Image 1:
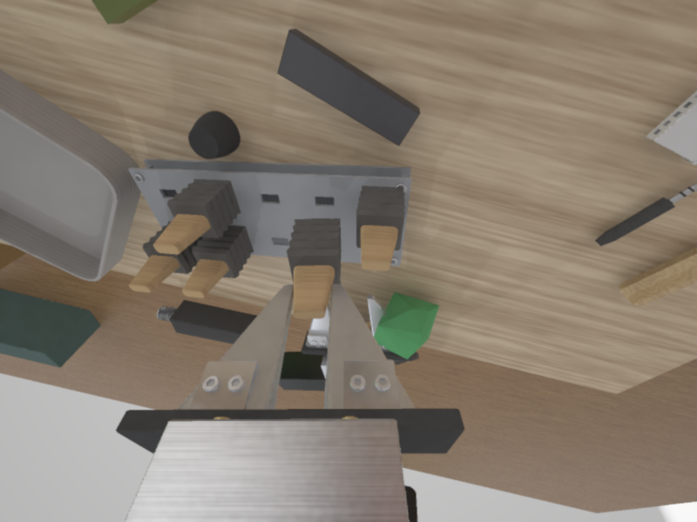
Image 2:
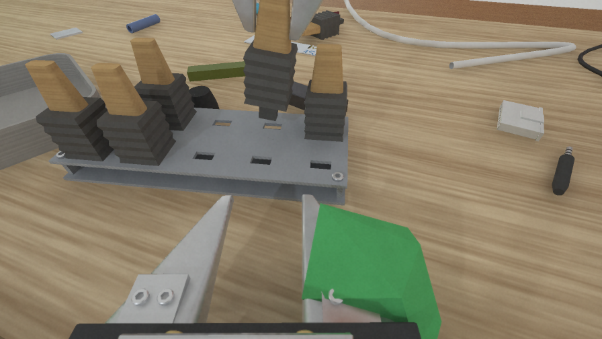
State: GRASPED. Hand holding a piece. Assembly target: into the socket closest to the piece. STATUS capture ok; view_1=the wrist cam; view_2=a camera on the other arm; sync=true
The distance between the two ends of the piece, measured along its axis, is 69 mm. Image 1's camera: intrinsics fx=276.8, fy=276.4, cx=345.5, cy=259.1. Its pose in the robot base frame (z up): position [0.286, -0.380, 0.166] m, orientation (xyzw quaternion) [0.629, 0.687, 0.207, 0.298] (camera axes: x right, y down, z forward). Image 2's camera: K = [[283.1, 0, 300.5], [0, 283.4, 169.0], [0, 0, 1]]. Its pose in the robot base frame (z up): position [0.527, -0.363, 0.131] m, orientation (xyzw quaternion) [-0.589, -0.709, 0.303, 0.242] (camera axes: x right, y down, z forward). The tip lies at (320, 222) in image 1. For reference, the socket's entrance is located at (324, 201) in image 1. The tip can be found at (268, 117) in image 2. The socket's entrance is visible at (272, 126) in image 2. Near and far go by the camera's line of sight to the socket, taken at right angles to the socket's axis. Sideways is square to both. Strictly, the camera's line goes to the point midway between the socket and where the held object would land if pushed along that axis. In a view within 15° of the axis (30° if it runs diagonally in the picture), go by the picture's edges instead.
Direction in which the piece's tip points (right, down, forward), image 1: [0.00, -0.66, 0.75]
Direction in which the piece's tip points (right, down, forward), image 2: [-0.13, 0.70, 0.71]
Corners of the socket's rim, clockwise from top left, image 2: (264, 122), (282, 123), (280, 129), (262, 128)
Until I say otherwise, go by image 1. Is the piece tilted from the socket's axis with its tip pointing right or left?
Left
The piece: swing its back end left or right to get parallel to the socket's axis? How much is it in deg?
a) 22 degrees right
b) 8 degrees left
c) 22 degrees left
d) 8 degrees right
b
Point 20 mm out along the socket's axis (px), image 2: (269, 100)
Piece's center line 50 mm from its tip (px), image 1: (313, 281)
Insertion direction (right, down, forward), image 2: [0.01, 0.71, 0.70]
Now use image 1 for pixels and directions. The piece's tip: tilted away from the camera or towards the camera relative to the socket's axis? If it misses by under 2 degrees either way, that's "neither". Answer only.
Away
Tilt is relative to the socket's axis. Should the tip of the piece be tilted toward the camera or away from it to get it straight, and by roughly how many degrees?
Toward the camera, 3°
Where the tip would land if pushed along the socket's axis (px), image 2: (269, 132)
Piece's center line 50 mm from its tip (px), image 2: (273, 36)
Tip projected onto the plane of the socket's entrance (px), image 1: (324, 211)
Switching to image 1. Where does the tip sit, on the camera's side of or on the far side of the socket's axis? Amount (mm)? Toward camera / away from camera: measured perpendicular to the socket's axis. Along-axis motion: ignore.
Far side, 6.7 mm
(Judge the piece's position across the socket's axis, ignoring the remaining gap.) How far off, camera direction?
6.7 mm too far from the camera.
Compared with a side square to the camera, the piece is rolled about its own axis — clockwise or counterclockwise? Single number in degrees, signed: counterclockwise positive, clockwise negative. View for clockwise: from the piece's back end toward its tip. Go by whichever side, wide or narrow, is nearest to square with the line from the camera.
11
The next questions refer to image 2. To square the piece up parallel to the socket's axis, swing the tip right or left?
Right
